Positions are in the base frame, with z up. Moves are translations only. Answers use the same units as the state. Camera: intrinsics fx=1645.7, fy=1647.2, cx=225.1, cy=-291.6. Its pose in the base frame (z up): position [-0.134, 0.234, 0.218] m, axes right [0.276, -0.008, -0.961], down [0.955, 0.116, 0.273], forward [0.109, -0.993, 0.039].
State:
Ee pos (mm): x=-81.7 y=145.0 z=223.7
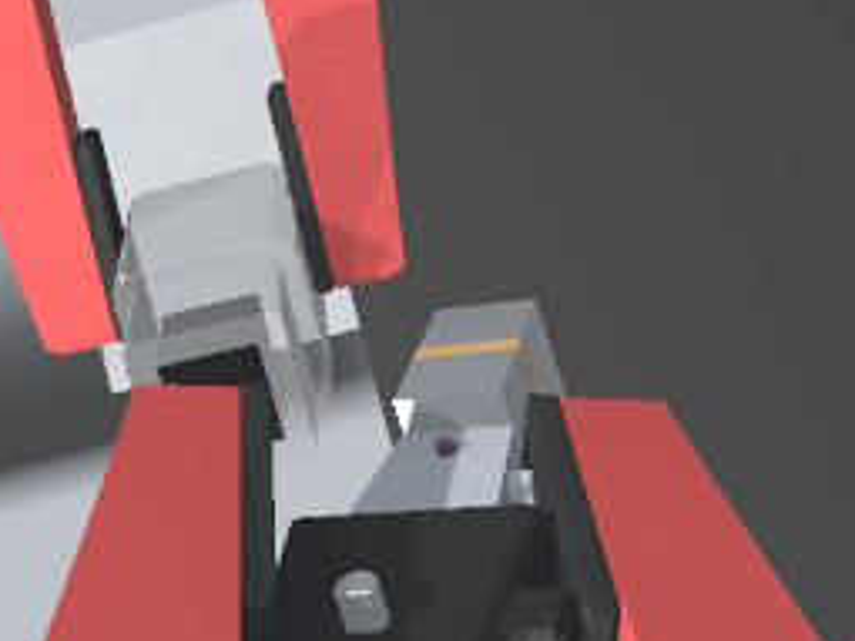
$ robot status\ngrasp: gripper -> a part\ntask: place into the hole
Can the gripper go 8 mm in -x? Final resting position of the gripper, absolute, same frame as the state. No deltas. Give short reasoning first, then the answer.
Now at x=-81.7 y=145.0 z=223.7
Move by x=-8.0 y=0.0 z=0.0
x: -81.7 - 8.0 = -89.7
y: 145.0 + 0.0 = 145.0
z: 223.7 + 0.0 = 223.7
So: x=-89.7 y=145.0 z=223.7

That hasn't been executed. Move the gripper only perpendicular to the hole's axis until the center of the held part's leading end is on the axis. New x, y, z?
x=-76.2 y=144.7 z=244.5
